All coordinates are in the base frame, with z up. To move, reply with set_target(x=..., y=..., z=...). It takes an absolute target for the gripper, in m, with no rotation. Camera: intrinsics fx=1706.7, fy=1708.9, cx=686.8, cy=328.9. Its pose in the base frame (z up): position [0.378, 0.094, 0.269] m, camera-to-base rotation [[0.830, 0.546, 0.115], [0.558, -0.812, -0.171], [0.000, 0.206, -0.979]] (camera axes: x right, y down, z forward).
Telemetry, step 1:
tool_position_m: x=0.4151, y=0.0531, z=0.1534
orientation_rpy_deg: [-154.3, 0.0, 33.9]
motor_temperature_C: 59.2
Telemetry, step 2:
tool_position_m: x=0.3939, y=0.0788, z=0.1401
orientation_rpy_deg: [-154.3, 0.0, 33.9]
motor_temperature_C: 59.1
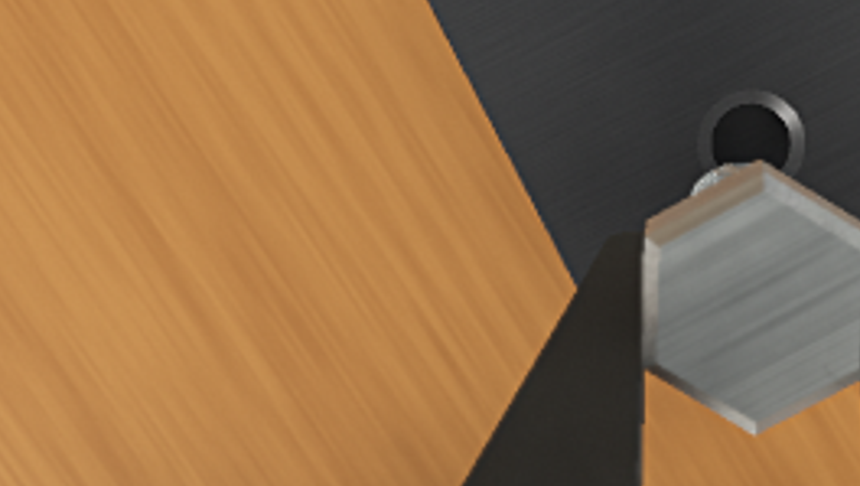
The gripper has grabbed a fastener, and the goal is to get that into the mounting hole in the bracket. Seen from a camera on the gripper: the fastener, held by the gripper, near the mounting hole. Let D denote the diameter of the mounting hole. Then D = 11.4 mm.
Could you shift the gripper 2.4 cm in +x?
set_target(x=0.4179, y=0.0788, z=0.1401)
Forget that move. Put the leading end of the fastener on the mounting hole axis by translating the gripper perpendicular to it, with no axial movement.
set_target(x=0.3986, y=0.0793, z=0.1401)
